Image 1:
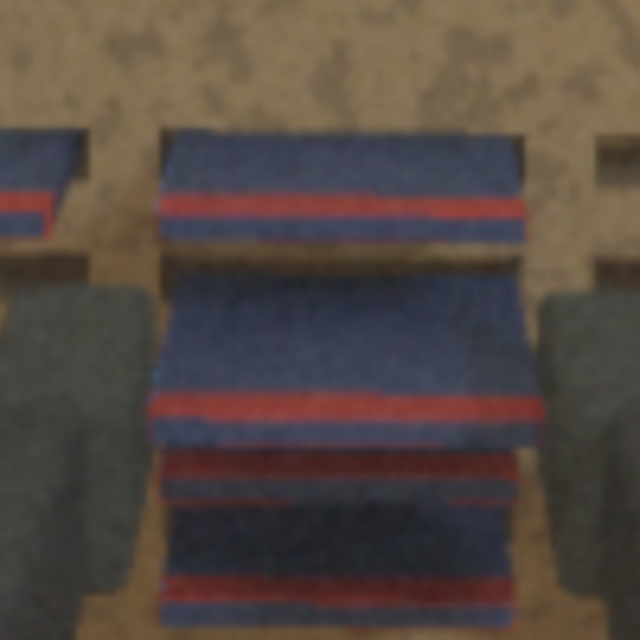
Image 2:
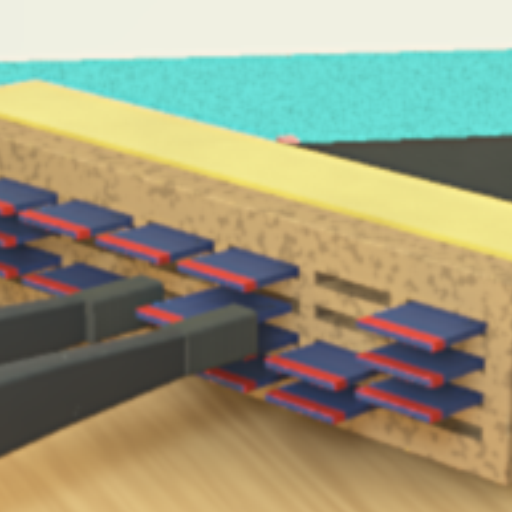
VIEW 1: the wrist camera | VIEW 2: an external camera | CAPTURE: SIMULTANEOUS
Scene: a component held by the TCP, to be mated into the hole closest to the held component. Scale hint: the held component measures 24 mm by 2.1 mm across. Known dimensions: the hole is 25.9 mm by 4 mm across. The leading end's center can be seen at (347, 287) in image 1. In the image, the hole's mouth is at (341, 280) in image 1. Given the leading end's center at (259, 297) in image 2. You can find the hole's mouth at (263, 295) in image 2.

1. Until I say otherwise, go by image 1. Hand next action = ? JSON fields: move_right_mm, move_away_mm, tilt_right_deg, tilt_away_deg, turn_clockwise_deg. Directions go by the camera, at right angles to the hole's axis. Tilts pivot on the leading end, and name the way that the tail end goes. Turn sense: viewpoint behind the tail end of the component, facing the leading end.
{"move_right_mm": -0.4, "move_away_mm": 0.1, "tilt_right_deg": 0, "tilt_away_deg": 0, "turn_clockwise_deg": 0}
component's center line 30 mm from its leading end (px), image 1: (346, 421)
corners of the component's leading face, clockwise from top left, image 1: (178, 271), (517, 275), (516, 303), (178, 300)
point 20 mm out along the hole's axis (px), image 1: (340, 363)
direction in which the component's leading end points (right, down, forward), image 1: [-0.03, -0.26, 0.96]
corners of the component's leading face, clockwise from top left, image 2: (226, 283), (292, 304), (292, 312), (226, 291)
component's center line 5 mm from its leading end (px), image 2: (245, 301)
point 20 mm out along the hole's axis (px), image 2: (208, 312)
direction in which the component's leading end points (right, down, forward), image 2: [0.62, -0.34, 0.71]
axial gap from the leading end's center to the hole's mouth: 2.2 mm
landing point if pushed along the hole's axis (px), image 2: (265, 295)
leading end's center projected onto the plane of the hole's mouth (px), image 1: (348, 279)
